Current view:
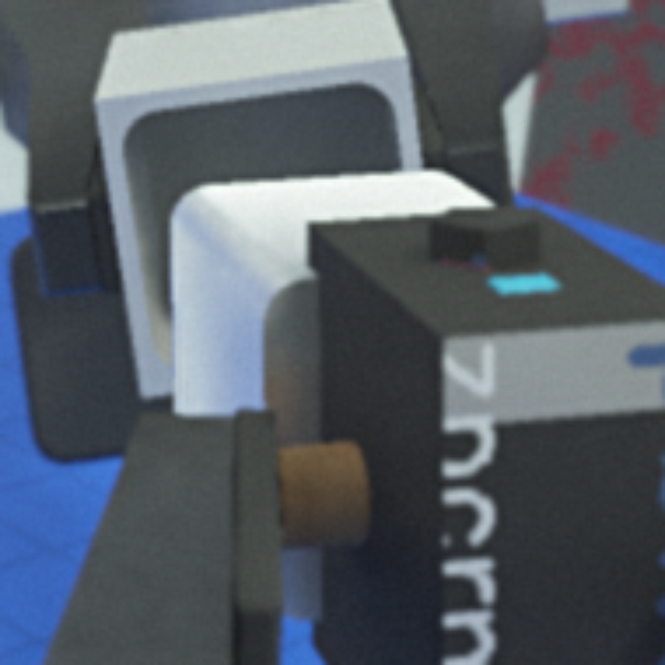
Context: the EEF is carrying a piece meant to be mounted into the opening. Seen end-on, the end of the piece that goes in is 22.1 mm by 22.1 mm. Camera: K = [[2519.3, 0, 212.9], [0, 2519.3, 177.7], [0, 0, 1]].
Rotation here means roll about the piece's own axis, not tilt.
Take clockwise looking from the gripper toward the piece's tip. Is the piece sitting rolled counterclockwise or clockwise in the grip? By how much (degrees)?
counterclockwise, 3°
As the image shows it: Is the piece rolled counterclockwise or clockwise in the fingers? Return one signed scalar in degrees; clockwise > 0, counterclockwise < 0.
-3
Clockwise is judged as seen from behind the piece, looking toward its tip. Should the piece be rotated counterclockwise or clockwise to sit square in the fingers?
clockwise
